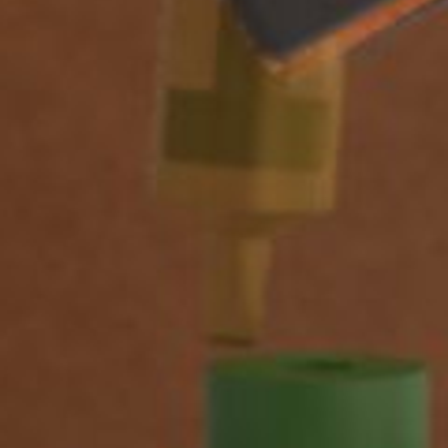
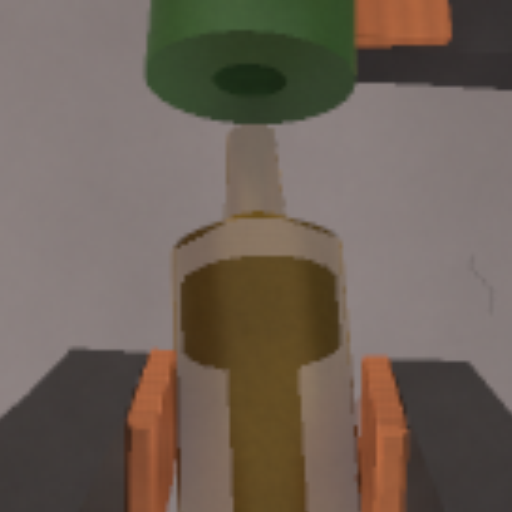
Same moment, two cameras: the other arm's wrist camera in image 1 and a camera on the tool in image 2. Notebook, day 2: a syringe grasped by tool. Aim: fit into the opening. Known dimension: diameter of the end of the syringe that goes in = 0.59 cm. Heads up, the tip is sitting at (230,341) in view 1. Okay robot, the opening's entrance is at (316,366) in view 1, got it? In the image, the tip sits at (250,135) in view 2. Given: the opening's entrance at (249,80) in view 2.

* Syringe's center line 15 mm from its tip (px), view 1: (243,174)
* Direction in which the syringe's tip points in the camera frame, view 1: [-0.08, 1.00, 0.01]
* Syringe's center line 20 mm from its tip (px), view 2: (260,325)
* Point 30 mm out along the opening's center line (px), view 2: (236,393)
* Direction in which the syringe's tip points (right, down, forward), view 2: [-0.05, -0.82, 0.57]
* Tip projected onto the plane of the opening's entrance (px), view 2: (251,114)
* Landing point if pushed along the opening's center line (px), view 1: (230,365)

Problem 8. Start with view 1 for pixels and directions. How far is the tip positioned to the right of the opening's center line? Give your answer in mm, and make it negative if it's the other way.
-7.6

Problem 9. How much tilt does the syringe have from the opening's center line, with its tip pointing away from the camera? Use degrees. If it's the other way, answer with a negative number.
5

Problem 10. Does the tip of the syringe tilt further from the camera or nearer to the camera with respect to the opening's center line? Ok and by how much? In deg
5° further

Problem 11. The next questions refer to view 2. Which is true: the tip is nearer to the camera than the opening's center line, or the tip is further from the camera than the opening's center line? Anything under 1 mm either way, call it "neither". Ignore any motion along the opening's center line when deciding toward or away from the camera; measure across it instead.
Further

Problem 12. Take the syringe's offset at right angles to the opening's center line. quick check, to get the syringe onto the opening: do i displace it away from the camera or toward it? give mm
toward the camera, 7.6 mm

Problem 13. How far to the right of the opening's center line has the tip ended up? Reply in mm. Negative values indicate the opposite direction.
0.3
